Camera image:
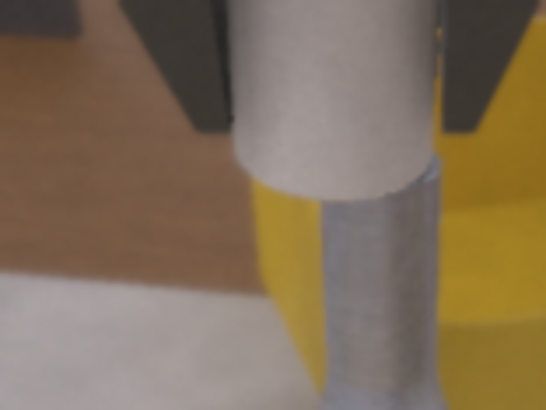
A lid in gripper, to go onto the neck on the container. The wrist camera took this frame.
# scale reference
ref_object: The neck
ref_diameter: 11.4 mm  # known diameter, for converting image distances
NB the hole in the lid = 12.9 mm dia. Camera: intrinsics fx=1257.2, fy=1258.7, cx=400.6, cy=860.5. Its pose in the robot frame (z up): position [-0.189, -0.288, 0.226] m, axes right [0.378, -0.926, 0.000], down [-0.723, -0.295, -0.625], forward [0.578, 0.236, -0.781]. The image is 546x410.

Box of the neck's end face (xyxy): [317, 135, 441, 189]

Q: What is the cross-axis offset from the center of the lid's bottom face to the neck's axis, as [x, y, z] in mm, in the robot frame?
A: [1.7, -3.8, 0.0]
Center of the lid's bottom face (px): [333, 151]
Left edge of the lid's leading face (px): [234, 148]
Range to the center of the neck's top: 13.2 cm

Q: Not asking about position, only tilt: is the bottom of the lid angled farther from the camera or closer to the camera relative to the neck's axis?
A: Farther
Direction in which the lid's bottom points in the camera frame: [-0.05, 0.57, 0.82]
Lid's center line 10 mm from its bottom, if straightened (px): [328, 26]
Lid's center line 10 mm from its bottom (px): [334, 29]
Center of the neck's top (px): [379, 161]

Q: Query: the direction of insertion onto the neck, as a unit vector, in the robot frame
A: [0.00, 0.00, -1.00]
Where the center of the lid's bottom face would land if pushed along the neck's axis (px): [333, 161]

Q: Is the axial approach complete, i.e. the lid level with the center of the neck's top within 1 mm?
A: Yes

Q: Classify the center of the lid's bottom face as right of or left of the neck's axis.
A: Left
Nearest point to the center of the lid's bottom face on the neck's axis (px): [379, 151]
